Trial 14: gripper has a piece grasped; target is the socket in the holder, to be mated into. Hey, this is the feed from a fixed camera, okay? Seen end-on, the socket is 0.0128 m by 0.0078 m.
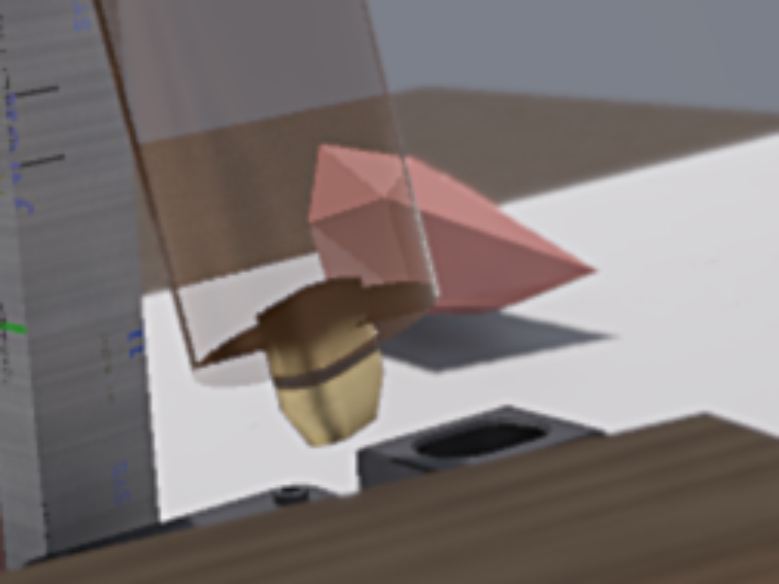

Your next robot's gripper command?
Tilt the piece's top 10 deg right, pivoting on its tip. Roll it 18 deg clockwise, as seen from its top. Shift the piece 1.18 cm right and 0.90 cm away from the camera. Then guide it straight in.
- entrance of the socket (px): [481, 437]
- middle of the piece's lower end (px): [342, 430]
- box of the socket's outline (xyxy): [416, 418, 547, 457]
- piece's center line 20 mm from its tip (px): [284, 203]
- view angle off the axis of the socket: 74 deg
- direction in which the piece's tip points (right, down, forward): [0.24, 0.95, 0.19]
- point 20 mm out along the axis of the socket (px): [469, 214]
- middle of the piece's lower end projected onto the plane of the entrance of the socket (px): [345, 475]
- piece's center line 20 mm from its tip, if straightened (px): [327, 196]
